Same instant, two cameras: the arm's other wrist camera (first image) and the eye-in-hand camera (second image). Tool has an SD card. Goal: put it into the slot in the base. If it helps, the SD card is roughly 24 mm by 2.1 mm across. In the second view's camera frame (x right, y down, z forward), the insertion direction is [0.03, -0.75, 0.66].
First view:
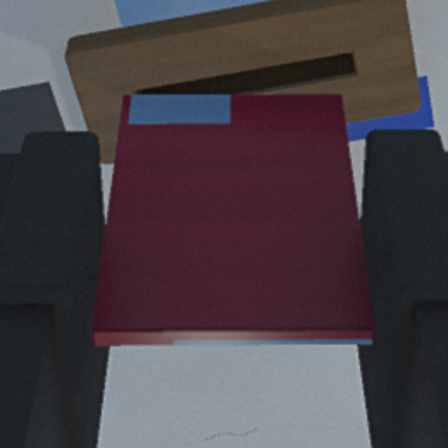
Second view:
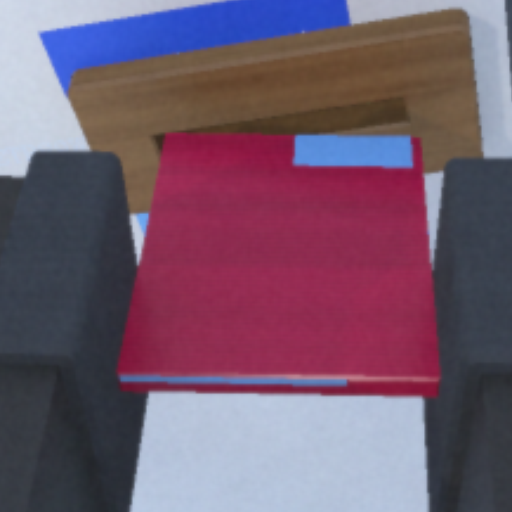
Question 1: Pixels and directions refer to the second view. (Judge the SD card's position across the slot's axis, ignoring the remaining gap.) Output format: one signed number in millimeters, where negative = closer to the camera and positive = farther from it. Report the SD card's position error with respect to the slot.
-0.7
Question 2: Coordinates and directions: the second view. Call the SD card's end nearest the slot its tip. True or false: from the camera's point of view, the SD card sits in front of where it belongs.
True
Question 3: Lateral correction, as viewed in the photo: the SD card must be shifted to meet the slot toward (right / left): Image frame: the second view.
Left
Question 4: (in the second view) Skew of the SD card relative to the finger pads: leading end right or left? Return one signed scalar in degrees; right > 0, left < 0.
-0.1
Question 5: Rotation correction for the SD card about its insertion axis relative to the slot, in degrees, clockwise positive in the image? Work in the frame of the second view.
-11.4
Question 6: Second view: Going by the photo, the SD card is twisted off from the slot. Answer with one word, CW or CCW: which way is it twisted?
CW
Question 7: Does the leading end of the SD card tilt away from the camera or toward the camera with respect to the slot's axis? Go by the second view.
away
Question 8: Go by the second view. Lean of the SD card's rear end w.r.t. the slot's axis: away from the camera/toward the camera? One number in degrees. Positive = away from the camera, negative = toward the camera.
-4.1
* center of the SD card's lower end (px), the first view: [232, 100]
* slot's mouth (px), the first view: [245, 83]
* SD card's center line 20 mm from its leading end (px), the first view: [233, 234]
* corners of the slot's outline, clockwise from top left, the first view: [135, 91], [352, 53], [355, 74], [141, 111]
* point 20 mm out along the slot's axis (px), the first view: [248, 199]
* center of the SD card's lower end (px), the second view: [293, 143]
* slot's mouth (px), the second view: [279, 130]
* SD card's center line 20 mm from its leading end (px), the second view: [284, 281]
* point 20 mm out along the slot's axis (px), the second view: [268, 275]
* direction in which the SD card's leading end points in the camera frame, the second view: [0.02, -0.71, 0.71]
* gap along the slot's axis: 2.7 mm
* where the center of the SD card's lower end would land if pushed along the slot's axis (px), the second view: [294, 125]
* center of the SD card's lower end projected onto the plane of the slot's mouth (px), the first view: [232, 87]
